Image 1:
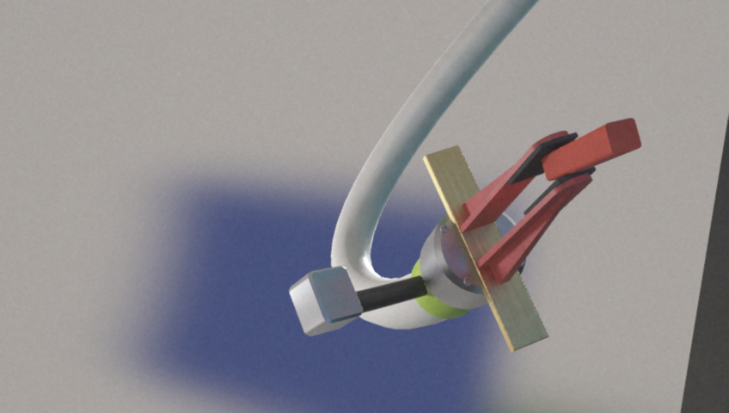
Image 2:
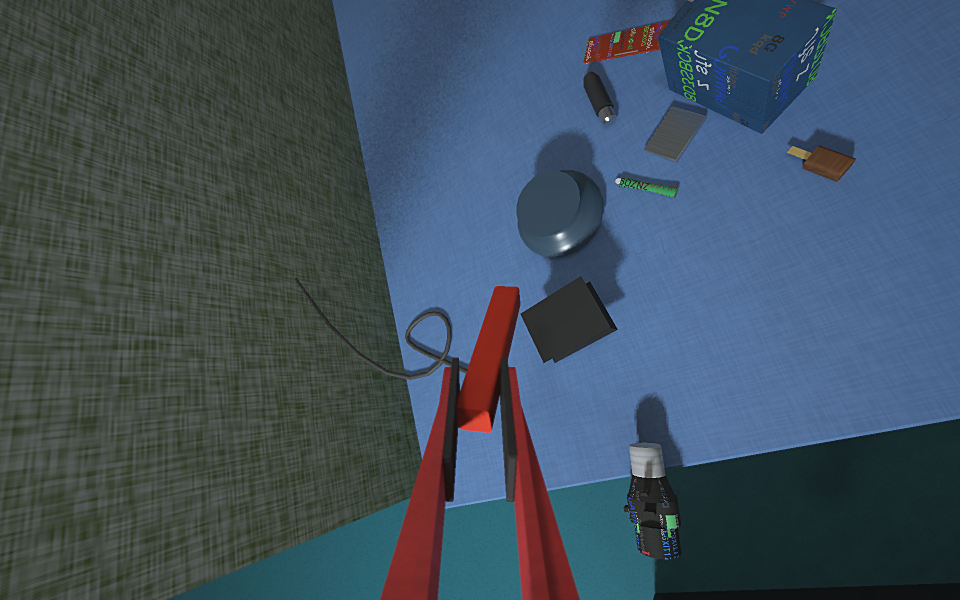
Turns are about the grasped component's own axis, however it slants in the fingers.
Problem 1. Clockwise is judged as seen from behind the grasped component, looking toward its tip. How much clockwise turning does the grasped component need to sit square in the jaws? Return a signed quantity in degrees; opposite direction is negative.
7.7
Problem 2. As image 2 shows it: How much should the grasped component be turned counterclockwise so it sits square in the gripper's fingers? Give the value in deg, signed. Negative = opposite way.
-7.7
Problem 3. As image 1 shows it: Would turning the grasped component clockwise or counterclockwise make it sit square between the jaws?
counterclockwise
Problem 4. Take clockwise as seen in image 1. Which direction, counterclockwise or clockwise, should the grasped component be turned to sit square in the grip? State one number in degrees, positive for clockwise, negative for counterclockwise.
-7.7
